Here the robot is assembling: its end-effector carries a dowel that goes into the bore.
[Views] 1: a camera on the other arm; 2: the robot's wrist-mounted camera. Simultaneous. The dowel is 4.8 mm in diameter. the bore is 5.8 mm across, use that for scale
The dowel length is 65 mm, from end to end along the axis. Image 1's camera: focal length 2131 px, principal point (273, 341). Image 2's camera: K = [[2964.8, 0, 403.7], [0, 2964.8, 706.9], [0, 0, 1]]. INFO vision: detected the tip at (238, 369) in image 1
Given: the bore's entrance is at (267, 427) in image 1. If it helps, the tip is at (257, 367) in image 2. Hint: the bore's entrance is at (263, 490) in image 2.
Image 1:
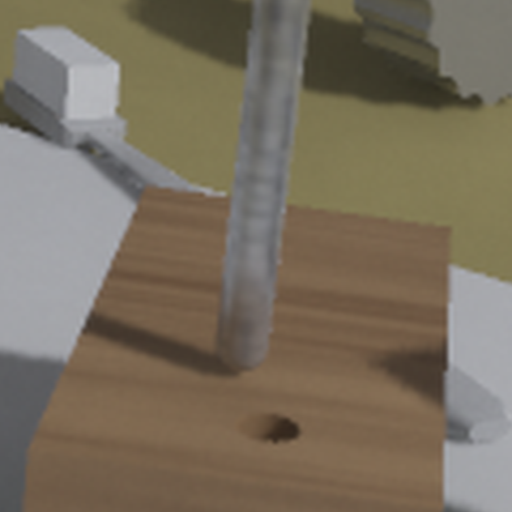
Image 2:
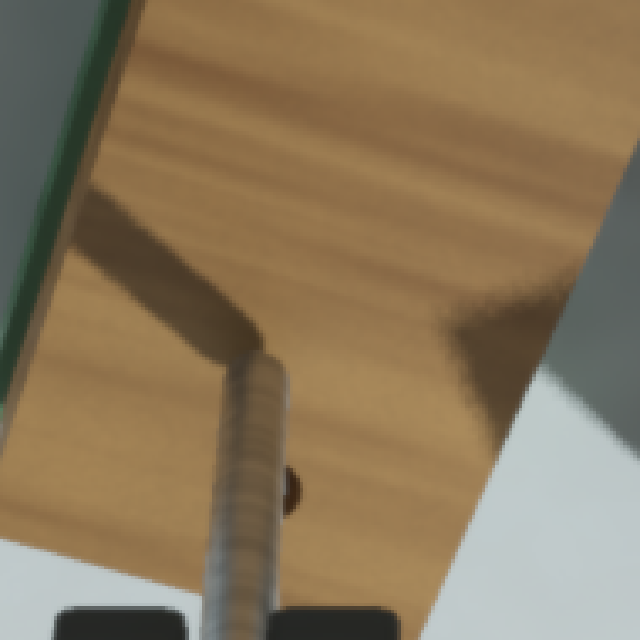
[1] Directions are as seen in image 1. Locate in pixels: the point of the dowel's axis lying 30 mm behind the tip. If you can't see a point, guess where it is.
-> (276, 50)
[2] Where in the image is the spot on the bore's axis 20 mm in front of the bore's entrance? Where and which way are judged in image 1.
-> (295, 211)
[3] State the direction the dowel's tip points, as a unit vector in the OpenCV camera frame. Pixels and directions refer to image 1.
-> [-0.11, 0.91, 0.39]
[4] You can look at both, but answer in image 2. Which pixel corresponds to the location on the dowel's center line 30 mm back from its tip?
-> (239, 610)
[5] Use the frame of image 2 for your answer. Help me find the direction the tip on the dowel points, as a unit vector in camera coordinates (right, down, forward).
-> [0.00, -0.60, 0.80]
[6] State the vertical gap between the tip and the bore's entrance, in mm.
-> 0.6 mm
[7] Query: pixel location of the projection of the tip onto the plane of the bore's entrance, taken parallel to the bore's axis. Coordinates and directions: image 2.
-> (258, 363)
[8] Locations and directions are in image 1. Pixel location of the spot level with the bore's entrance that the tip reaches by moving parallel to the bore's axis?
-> (237, 374)
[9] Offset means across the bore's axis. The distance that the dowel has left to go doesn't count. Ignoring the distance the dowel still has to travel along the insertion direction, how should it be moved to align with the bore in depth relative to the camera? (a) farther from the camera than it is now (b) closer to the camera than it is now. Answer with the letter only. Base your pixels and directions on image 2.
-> a
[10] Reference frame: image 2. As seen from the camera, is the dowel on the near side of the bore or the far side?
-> near
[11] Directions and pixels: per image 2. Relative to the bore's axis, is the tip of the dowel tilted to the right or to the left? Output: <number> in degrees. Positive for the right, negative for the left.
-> 0
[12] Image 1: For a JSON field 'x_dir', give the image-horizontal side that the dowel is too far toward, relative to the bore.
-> left
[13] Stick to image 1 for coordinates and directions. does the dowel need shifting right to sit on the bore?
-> yes
